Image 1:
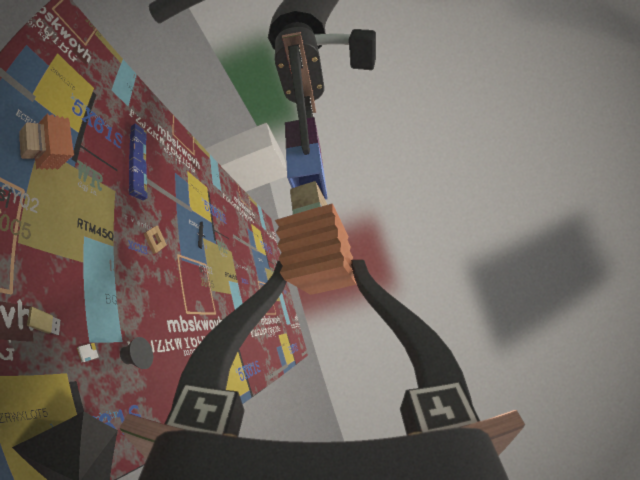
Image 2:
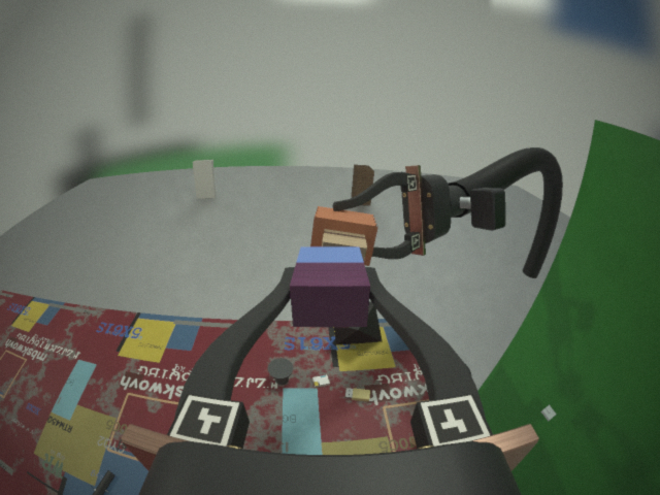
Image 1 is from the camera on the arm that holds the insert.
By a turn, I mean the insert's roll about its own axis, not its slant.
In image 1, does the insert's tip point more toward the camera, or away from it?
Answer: Away

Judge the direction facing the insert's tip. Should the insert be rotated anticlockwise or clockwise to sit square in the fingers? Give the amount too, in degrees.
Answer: Anticlockwise, 15 degrees
